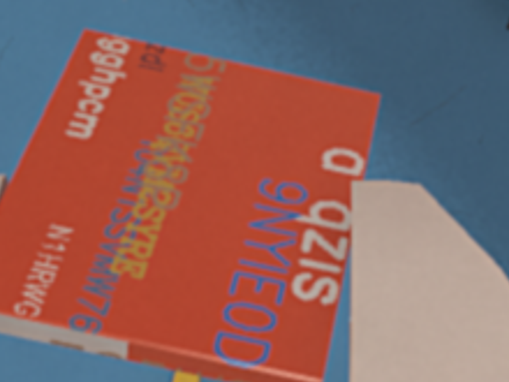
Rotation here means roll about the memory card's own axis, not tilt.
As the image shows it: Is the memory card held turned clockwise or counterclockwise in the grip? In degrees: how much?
clockwise, 9°
